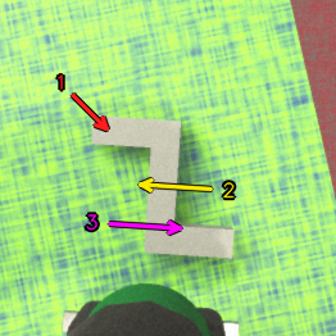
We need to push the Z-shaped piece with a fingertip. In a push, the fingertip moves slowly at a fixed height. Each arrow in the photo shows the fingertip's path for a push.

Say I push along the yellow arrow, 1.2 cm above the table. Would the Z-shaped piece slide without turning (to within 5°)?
Yes

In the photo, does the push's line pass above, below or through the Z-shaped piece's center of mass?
Through it

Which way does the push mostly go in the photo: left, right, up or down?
left
